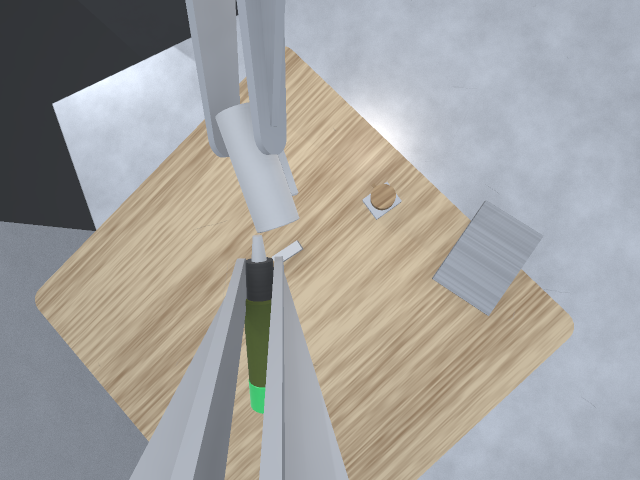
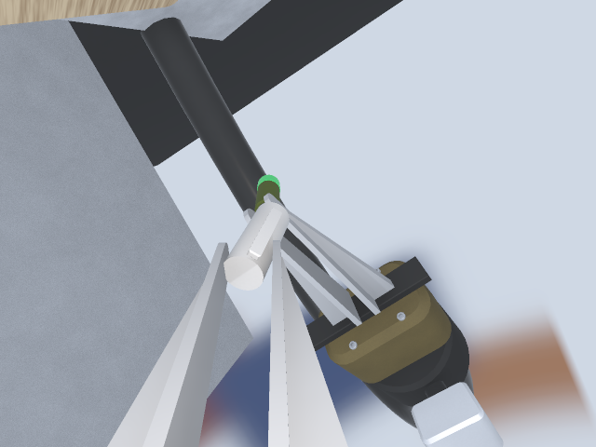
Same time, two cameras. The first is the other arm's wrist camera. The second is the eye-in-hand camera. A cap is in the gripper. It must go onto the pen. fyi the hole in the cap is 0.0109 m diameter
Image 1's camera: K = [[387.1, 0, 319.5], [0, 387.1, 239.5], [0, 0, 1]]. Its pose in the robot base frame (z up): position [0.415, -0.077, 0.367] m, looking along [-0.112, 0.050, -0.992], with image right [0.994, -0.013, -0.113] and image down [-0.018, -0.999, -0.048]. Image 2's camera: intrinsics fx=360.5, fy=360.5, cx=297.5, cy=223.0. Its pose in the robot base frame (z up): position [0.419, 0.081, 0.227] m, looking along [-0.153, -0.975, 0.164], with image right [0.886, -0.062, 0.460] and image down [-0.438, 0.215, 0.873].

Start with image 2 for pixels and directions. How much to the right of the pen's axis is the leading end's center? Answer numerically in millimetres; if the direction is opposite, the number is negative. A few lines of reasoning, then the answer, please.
Leading end at (272, 217), pen at (266, 229)
Gap along the axis ≈ 2.1 mm
Pushed straight on, it lands at (272, 214)
Its miss has a component of 5.9 px right
Scale that way ≈ 2.34 px/mm
Offset = 5.9 / 2.34 = 2.5 mm
Answer: +2.5

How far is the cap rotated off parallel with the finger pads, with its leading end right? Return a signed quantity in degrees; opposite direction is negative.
+15

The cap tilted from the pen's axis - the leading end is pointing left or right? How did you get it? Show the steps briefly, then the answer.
Leading end at (272, 217)
30 mm back along its center line: (250, 260)
If it were straight, that would be at (272, 252)
The difference has a component of 22.1 px left
At about 2.9 px/mm, that's 22.1 / 2.9 = 7.6 mm
Its rear end leans asin(7.6 / 30) = 15° that way, so its leading end points right
Answer: Right

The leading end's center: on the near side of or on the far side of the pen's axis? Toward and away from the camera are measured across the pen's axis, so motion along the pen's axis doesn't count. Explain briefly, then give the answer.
Image 2: leading end at (272, 217), pen at (266, 229)
Image 1: leading end at (278, 225), pen at (257, 235)
Let g be the gap along the axis, d the offset away from image 2's camera, and s the offset to the right in image 2
s ≈ 2.5 mm
In image 2 it looks -5.6 mm out along the axis: 0.44 g + 0.9 d - 0.02 s = -5.6
In image 1 it looks 2.6 mm out along the axis: 0.98 g - 0.12 d - 0.13 s = 2.6
Solving: g = 2.1 mm, d = -7.2 mm
Answer: Near side

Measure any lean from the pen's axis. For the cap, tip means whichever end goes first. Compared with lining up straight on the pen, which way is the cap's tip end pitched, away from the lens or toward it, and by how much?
Toward the lens, 8°

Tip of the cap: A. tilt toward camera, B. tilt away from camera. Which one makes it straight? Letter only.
B
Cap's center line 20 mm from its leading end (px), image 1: (257, 166)
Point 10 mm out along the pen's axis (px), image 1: (254, 203)
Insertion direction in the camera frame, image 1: [0.04, 0.98, 0.20]
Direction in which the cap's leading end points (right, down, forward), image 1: [0.32, 0.94, 0.14]
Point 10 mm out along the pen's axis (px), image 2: (265, 240)
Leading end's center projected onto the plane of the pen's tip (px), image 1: (279, 232)

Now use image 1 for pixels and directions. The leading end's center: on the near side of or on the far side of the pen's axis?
Far side

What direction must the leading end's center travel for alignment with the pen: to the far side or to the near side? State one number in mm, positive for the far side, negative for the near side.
-3.2

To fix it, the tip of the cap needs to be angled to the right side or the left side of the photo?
It needs to be angled to the left side.

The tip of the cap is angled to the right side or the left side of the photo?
It is angled to the right side.
